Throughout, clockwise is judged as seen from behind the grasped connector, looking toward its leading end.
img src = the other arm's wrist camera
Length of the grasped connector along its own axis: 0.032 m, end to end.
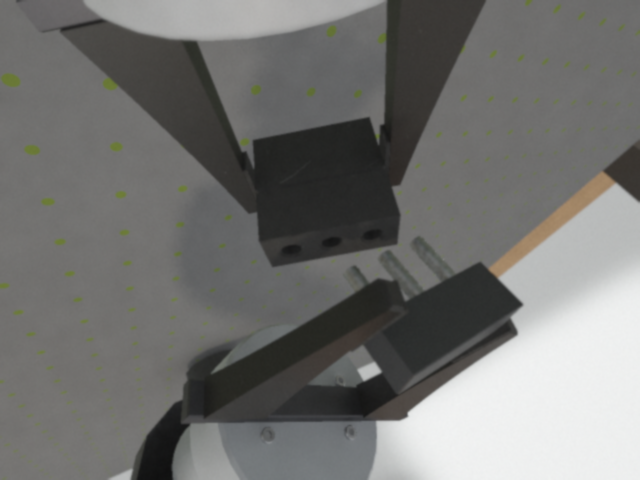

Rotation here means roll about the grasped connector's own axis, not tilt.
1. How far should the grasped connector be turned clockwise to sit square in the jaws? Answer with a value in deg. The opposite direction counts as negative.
+28.6

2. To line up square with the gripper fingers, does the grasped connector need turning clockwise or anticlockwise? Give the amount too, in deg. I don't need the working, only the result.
28.6° clockwise
